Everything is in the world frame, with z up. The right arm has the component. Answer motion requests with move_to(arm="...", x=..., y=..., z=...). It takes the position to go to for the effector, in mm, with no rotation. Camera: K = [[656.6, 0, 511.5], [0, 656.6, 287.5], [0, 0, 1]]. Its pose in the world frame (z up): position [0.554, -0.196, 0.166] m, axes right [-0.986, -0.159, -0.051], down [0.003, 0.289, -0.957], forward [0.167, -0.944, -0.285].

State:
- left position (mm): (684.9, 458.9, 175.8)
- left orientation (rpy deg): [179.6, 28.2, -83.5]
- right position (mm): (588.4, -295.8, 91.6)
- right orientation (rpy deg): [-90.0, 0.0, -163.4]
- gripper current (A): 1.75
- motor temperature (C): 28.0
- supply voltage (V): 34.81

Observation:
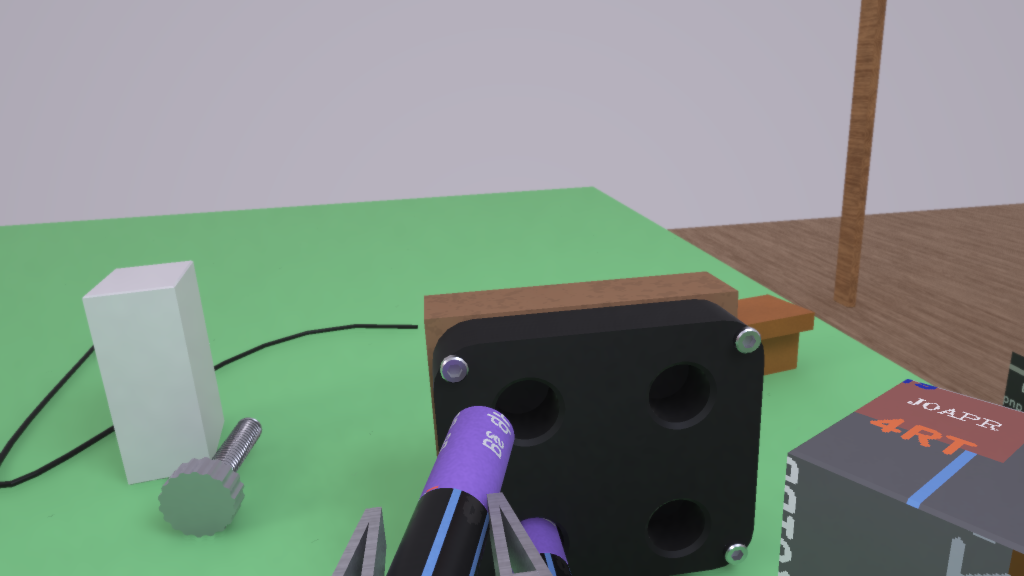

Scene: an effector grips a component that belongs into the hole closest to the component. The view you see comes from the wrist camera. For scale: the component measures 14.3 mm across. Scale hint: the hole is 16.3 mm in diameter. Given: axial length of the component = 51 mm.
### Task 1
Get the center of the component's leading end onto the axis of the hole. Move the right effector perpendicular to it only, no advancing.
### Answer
move_to(arm="right", x=576.6, y=-299.3, z=87.2)
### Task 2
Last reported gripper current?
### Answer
1.75 A
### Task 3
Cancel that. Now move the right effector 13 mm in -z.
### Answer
move_to(arm="right", x=588.4, y=-295.8, z=78.6)
